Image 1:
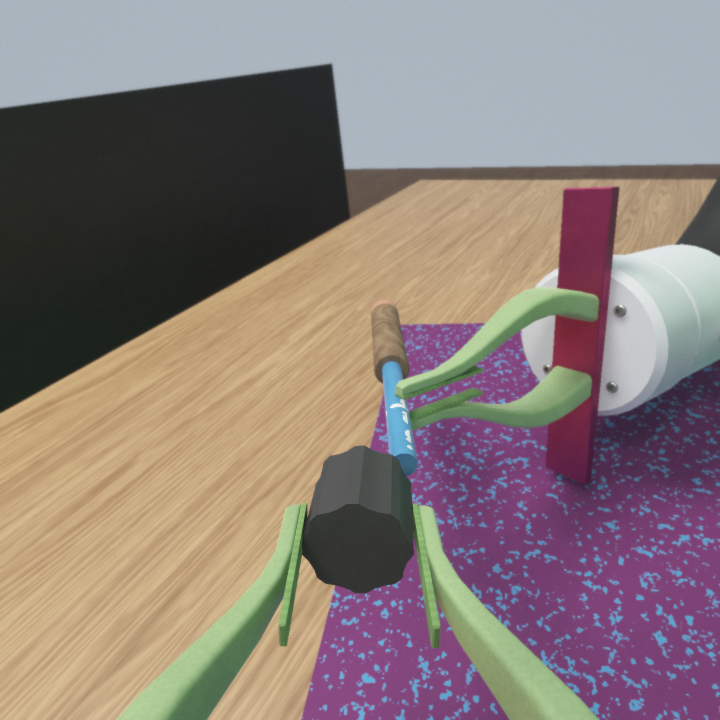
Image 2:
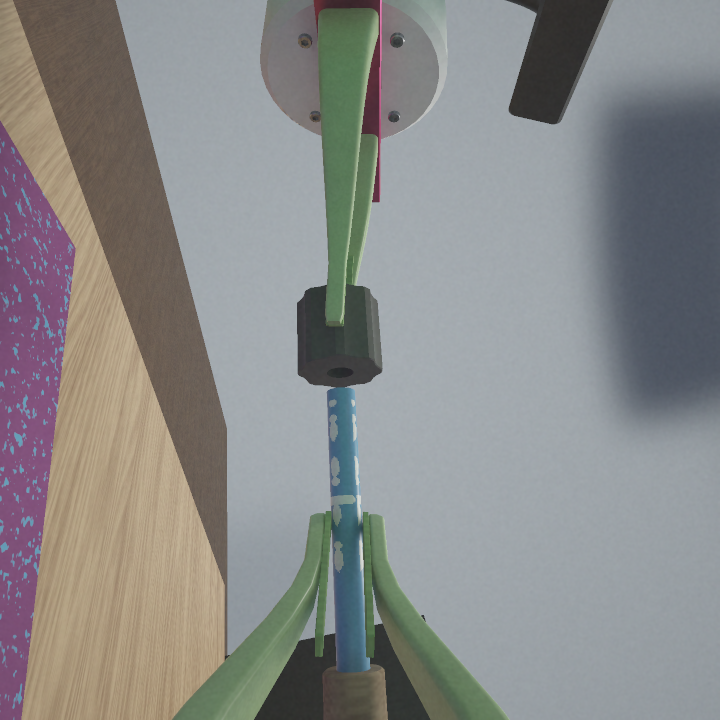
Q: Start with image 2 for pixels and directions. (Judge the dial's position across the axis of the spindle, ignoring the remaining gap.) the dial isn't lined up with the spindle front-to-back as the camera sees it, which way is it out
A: back, away from the camera
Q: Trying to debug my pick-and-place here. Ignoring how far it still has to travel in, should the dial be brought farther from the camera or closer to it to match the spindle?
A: Closer
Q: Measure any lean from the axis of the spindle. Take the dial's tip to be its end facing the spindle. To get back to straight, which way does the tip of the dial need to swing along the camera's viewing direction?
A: Away from the camera
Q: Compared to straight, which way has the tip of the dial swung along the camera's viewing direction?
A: Toward the camera
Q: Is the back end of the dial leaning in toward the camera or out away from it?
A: away
